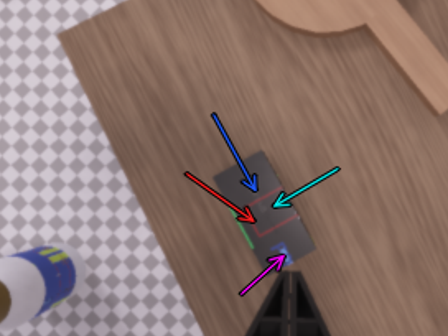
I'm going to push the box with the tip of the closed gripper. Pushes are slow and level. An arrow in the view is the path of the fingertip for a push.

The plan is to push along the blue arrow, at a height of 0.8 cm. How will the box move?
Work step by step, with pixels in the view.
The push goes from (213, 114) to (255, 189).
In the view, it goes mostly down.
The center of mass is at (265, 210).
The push's line passes through the center of mass.
Pushing down, through the center of mass, slides it with almost no turn.
Answer: It slides along with almost no turn.
